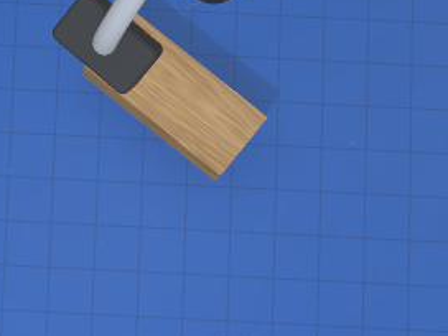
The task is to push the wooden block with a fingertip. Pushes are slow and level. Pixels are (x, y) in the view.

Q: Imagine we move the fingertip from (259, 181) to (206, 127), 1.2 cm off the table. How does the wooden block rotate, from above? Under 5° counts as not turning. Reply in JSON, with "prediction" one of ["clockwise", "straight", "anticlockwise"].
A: {"prediction": "straight"}
